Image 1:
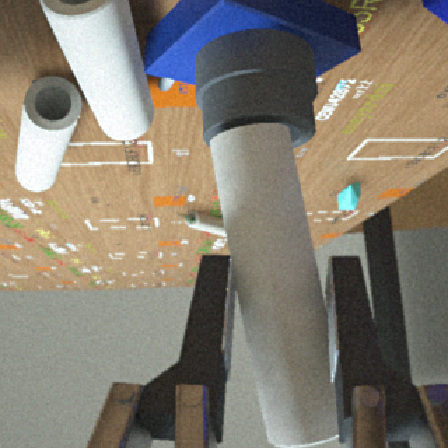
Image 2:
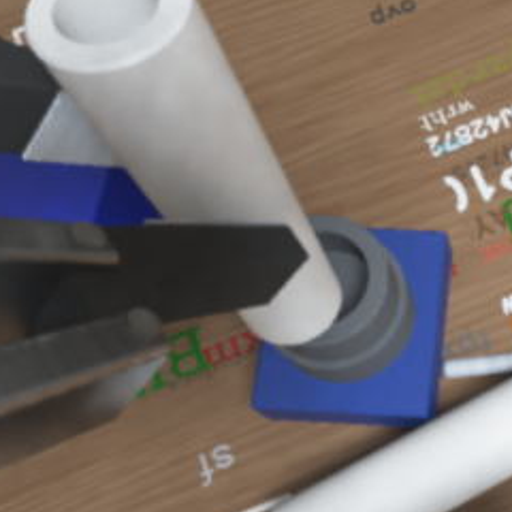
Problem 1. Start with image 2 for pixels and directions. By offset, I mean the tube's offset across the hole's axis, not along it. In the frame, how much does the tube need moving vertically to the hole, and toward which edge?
6.9 mm, toward the top edge
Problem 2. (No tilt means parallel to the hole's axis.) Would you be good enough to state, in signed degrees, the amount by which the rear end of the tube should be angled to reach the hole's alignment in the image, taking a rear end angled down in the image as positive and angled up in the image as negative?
+7°
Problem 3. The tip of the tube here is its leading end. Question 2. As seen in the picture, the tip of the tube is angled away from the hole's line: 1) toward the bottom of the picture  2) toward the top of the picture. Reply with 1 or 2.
1
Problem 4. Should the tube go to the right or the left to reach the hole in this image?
The right
